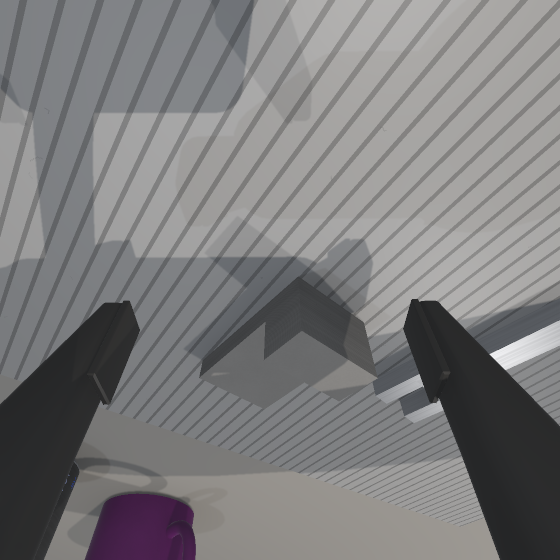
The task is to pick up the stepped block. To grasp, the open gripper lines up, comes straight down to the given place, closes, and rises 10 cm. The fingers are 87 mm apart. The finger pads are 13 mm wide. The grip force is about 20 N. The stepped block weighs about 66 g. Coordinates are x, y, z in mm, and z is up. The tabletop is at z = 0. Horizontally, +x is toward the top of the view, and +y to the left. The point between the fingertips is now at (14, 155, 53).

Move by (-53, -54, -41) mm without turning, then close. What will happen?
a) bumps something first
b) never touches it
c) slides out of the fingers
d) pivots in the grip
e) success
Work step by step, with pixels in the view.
Open fingertips: (295, 334) and (471, 333)
Their height above the table: 12 mm
Way in: a finger hits the stepped block at (296, 363).
Answer: a

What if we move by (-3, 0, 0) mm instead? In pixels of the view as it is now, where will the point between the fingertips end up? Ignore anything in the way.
(271, 320)

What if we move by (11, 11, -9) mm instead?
(236, 269)

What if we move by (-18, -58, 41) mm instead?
(488, 470)

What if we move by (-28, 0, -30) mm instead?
(273, 313)
